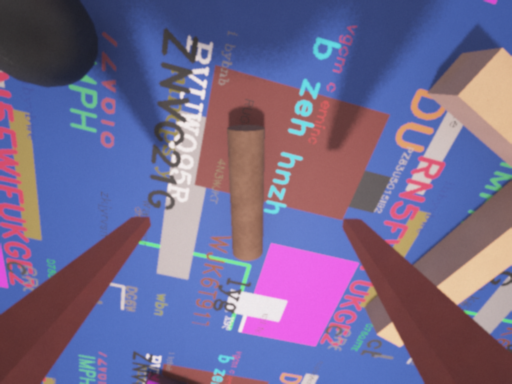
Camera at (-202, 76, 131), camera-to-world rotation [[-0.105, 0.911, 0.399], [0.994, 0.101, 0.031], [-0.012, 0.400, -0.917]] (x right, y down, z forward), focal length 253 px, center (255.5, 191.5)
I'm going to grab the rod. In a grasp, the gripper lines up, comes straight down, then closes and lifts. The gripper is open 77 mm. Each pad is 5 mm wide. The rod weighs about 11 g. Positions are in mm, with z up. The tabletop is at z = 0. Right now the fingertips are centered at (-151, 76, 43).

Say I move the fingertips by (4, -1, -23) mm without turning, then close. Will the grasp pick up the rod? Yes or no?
No

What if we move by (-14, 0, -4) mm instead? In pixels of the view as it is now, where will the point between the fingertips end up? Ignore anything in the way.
(249, 185)

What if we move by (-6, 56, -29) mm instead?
(360, 191)
